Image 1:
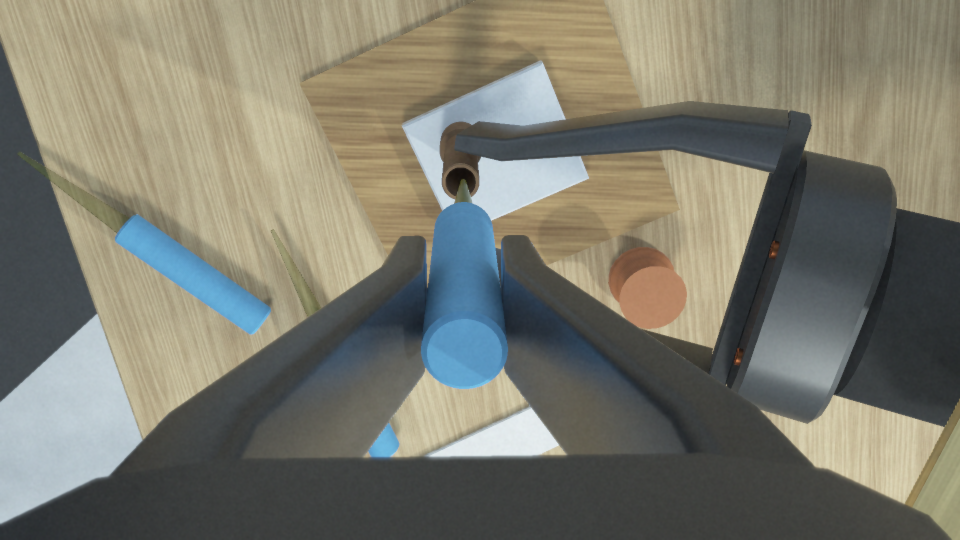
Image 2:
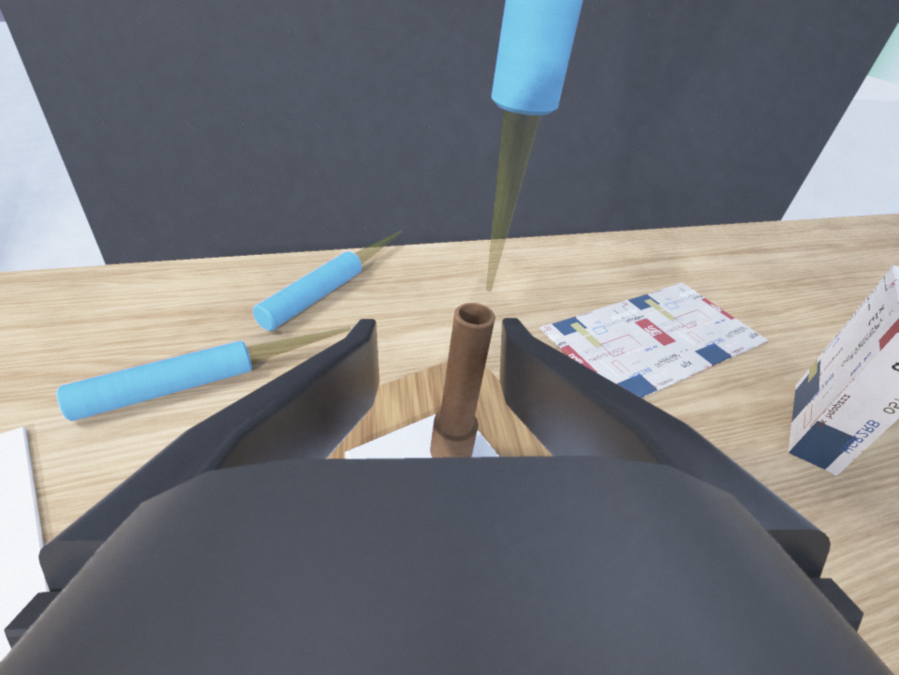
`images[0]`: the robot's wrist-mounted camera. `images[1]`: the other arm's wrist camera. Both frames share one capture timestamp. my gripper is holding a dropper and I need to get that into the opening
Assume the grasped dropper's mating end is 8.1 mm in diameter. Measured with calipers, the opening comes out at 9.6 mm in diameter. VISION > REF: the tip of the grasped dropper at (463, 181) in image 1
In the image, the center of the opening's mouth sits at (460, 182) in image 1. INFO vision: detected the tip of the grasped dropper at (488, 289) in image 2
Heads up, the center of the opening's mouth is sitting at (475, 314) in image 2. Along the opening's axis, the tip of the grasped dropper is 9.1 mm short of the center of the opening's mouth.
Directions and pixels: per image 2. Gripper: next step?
Move the dropper 3 mm to the left. Then slide it straight in.

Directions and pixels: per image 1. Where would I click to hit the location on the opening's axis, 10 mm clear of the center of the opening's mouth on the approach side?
(460, 190)

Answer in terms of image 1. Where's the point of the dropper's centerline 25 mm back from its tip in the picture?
(463, 204)

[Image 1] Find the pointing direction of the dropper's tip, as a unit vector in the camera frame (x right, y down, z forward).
[-0.02, -0.35, 0.94]

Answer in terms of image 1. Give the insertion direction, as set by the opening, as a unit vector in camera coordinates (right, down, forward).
[-0.02, -0.35, 0.94]

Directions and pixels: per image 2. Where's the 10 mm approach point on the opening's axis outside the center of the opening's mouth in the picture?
(480, 285)

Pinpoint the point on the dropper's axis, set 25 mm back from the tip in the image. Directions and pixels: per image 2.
(504, 204)

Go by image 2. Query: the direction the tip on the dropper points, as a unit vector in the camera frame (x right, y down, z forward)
[-0.10, 0.76, 0.65]

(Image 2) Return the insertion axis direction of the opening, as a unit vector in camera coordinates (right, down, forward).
[-0.10, 0.76, 0.65]

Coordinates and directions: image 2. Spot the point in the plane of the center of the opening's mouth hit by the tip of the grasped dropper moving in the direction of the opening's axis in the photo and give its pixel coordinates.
(483, 315)

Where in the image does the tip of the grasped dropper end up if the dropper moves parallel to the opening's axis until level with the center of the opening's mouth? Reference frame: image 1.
(463, 174)
